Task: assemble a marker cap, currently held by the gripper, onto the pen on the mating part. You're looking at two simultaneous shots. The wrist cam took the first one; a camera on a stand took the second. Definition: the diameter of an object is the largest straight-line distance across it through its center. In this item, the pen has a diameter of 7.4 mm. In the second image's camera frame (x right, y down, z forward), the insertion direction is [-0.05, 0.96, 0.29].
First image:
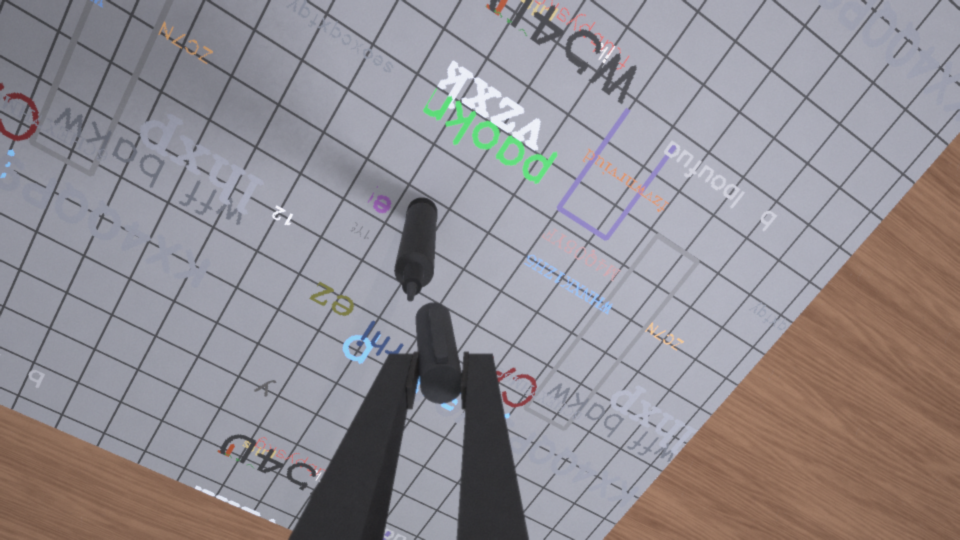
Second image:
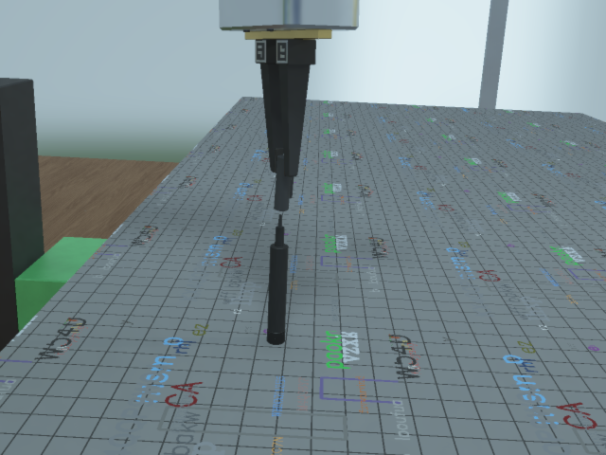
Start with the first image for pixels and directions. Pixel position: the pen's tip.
[410, 298]
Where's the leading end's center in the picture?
[433, 318]
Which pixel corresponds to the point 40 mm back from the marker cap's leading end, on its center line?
[441, 384]
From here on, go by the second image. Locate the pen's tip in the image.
[280, 214]
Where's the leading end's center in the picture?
[281, 208]
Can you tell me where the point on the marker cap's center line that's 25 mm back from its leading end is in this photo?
[283, 177]
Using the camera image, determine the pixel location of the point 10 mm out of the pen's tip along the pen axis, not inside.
[281, 202]
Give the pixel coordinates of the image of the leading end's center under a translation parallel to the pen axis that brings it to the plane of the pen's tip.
[280, 217]
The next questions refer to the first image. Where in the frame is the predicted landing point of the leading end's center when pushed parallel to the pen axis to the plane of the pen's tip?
[433, 309]
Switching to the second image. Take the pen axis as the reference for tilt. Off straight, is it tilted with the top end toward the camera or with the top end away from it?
Top toward
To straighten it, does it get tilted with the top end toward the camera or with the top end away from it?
Top away
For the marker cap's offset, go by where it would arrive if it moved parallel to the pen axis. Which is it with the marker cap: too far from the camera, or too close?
Too close to the camera, 8.3 mm.
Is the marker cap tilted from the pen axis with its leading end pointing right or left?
left
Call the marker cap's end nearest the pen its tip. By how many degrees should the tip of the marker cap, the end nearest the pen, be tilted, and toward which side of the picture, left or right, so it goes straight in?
2.1° to the right
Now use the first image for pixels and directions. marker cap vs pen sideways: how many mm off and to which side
7.7 mm, right
